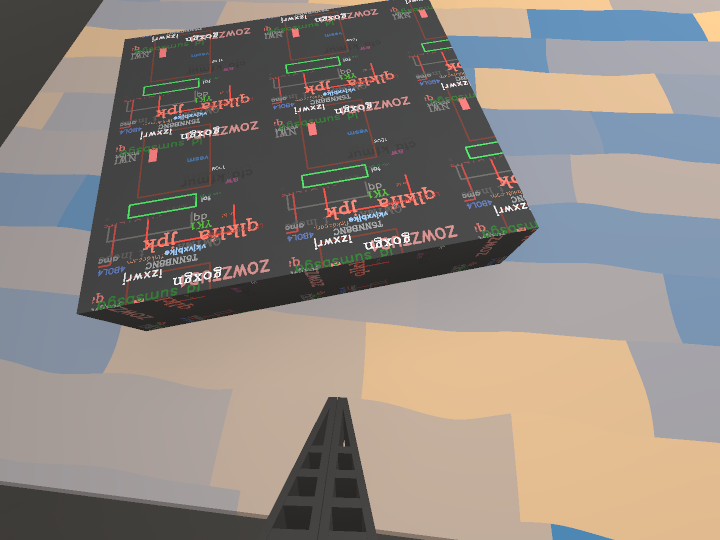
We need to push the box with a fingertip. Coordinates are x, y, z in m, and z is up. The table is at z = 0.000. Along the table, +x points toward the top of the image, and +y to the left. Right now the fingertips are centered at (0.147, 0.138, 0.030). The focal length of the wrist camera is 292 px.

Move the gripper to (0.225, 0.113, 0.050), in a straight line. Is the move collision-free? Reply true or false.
true
